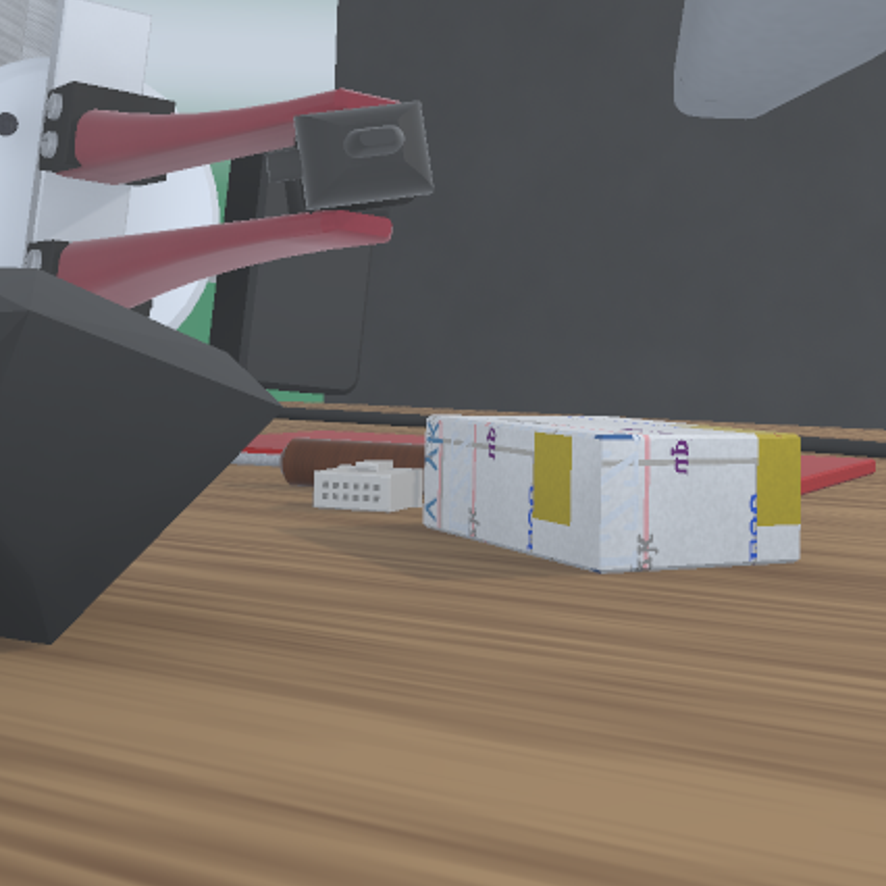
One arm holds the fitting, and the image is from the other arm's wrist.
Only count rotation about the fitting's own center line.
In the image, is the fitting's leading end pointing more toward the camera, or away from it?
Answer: Toward

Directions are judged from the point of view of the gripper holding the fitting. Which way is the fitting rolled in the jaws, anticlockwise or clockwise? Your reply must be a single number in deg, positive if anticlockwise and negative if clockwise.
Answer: -14

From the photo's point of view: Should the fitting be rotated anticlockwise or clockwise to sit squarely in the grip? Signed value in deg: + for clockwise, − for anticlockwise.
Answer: 14

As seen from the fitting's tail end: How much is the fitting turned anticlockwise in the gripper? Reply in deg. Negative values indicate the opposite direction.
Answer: -14

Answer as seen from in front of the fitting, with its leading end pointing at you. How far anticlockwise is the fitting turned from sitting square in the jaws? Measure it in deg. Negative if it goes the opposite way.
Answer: 14
